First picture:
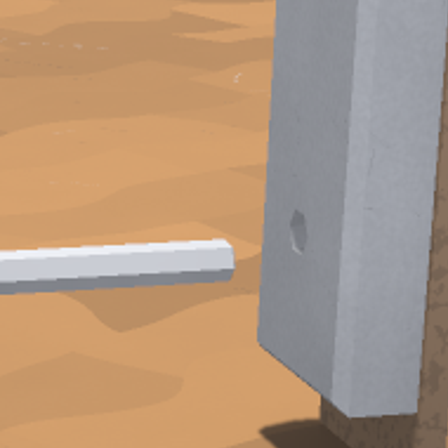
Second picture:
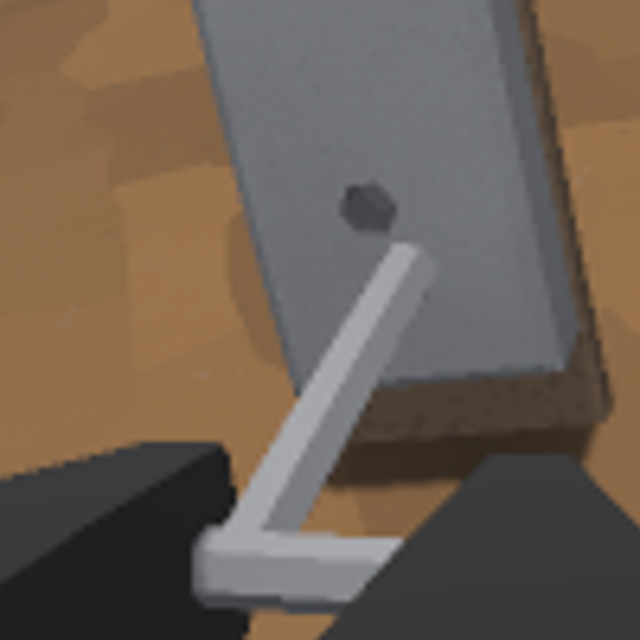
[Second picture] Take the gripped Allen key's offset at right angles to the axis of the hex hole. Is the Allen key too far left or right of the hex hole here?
right
